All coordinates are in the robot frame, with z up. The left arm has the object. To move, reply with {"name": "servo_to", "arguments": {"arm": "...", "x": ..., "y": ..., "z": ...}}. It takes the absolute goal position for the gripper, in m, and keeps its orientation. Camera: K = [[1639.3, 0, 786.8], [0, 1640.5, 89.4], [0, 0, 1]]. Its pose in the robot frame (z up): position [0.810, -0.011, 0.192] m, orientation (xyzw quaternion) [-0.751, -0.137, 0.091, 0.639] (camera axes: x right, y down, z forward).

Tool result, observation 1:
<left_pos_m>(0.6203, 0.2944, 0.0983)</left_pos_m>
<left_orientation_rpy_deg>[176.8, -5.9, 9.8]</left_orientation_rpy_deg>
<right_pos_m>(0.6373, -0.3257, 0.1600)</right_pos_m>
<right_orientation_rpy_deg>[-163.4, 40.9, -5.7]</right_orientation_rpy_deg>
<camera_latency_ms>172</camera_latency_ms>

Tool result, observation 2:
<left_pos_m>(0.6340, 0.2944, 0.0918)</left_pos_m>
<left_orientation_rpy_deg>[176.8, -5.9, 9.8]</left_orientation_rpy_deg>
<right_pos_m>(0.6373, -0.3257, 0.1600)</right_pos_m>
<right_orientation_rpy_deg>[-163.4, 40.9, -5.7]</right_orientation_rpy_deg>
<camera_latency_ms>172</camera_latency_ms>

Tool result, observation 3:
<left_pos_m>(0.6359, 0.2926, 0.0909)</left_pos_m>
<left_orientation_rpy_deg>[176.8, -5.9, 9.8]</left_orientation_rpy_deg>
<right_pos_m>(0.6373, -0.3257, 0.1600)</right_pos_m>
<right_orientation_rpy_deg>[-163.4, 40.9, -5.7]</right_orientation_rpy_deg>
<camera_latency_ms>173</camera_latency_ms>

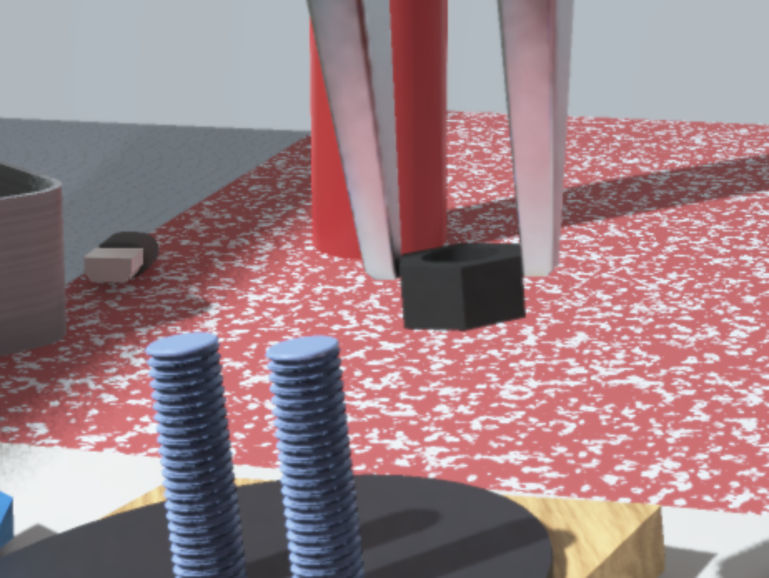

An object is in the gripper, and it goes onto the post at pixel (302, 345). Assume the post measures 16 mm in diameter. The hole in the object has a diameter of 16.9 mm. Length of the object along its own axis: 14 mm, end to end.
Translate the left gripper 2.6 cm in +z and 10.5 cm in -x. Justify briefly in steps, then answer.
Now at (0.6359, 0.2926, 0.0909)
Move by (-0.1050, 0.0000, 0.0260)
x: 0.6359 - 0.1050 = 0.5309
y: 0.2926 + 0.0000 = 0.2926
z: 0.0909 + 0.0260 = 0.1169
So: {"name": "servo_to", "arguments": {"arm": "left", "x": 0.5309, "y": 0.2926, "z": 0.1169}}
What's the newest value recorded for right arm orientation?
[-163.4, 40.9, -5.7]
